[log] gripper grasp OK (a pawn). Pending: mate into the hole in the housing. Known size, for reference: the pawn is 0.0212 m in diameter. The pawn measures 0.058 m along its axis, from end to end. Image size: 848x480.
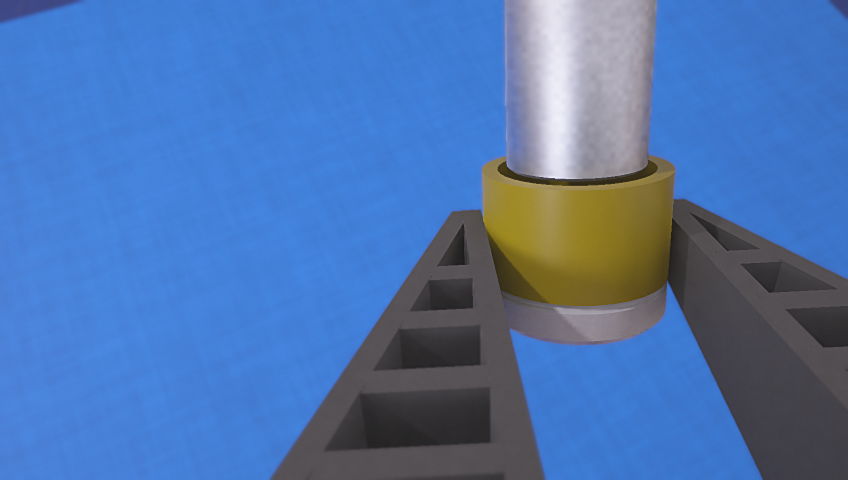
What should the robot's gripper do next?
It's lined up and straight, so push it straight in.
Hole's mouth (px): [575, 166]
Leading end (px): [575, 165]
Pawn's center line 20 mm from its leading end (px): [578, 30]
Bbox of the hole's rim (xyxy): [497, 151, 657, 185]
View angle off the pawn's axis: 77°
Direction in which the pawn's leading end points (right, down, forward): [0.05, 0.95, 0.32]
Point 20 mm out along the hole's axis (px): [578, 31]
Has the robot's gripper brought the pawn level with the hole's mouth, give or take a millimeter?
Yes
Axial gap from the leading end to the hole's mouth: 0.1 mm
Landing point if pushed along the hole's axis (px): [575, 166]
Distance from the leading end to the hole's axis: 0.0 mm
